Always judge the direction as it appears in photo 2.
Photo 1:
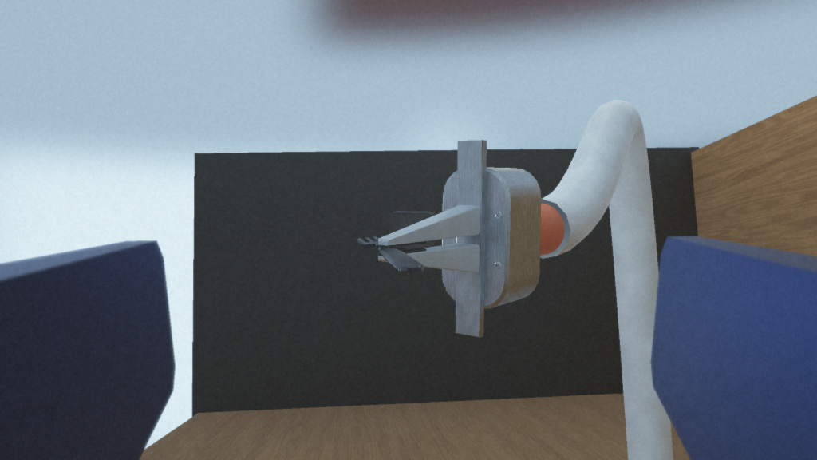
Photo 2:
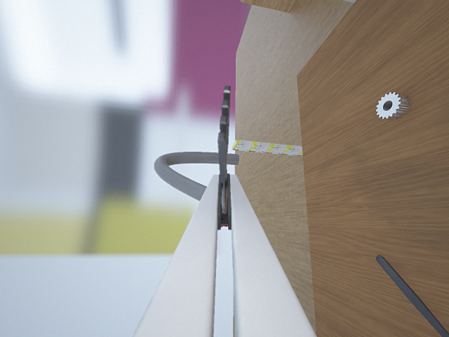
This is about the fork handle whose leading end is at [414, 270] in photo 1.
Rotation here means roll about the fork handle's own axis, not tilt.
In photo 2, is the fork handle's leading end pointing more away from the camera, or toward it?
Away
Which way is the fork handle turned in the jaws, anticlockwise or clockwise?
Clockwise
